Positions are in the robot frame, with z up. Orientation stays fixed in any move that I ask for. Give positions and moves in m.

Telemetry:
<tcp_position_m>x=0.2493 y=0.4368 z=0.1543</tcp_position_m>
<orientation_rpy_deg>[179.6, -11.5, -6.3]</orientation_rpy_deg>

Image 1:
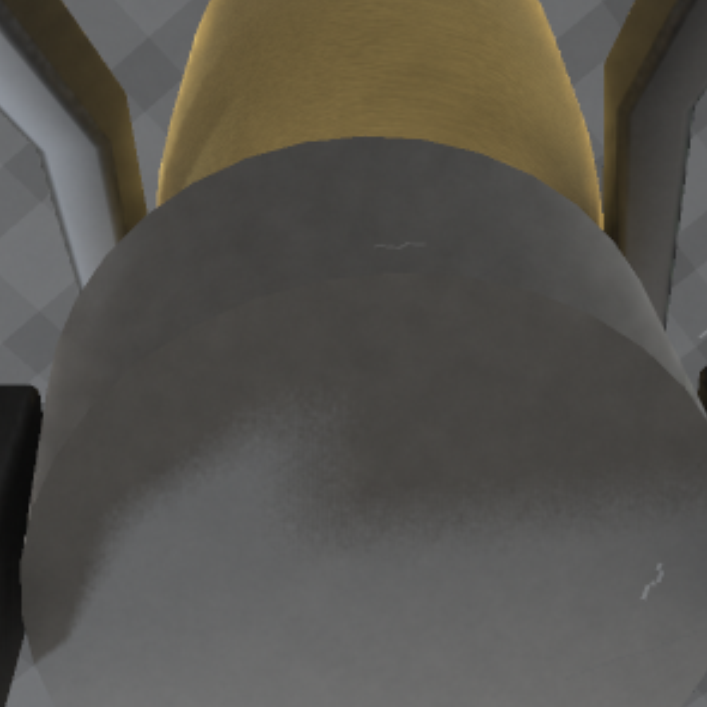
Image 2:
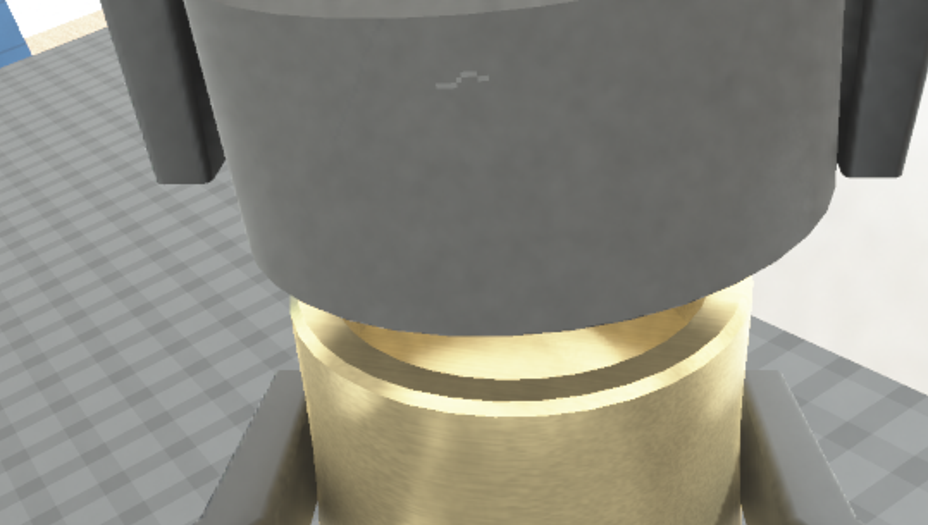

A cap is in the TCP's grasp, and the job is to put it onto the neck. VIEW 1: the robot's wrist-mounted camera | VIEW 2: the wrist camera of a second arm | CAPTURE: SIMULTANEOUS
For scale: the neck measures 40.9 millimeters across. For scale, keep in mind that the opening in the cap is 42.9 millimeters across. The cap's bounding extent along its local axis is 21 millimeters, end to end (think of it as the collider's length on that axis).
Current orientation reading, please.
[179.6, -11.5, -6.3]
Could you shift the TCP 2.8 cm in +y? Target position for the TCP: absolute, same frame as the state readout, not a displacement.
x=0.2493 y=0.4648 z=0.1543
